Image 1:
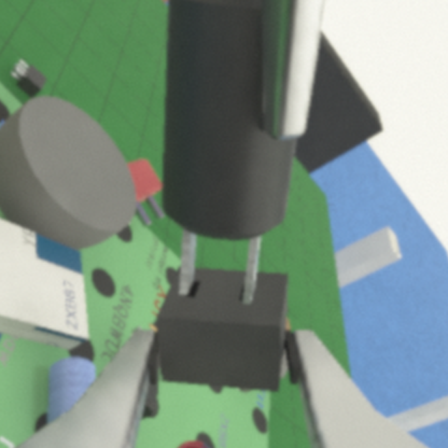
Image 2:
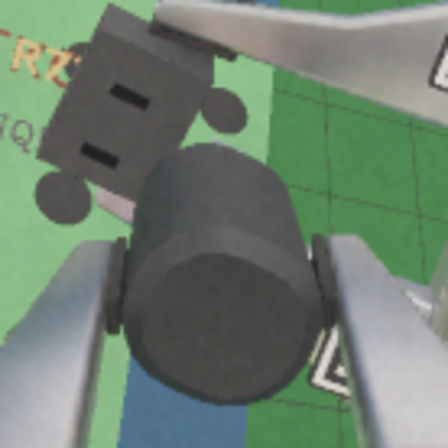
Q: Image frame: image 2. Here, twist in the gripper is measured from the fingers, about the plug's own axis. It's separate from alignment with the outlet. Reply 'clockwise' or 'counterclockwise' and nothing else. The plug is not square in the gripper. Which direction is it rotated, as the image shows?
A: clockwise
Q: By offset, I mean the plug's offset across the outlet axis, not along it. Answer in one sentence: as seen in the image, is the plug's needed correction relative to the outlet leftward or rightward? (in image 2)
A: Its needed correction is leftward.
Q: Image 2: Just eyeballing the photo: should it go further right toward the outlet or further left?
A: It should go further left.
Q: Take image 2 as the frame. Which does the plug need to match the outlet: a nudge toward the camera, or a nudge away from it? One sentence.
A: It needs a nudge toward the camera.
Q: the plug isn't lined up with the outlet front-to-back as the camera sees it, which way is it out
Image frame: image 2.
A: back, away from the camera
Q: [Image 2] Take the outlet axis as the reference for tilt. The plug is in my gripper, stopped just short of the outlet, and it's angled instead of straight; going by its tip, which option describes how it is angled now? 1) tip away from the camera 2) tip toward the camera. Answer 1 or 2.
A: 1
